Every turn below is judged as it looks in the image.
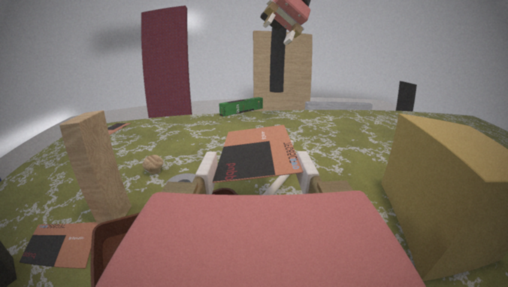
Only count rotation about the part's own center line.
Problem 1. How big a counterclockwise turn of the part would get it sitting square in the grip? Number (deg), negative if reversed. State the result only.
-7.4
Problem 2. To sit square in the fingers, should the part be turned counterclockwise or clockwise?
clockwise
